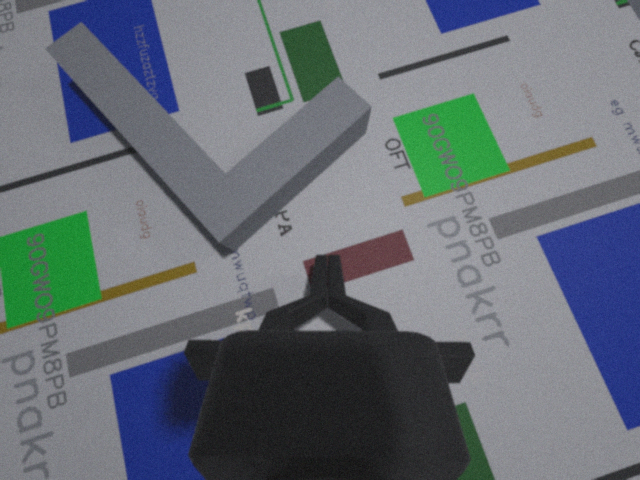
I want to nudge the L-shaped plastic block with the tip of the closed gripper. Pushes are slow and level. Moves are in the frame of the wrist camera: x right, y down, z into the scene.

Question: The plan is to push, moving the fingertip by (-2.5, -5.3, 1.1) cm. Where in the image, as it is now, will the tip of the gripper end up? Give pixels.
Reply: (279, 160)

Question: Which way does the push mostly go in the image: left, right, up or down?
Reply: up

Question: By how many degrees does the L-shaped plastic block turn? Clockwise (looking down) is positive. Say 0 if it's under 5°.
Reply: -8
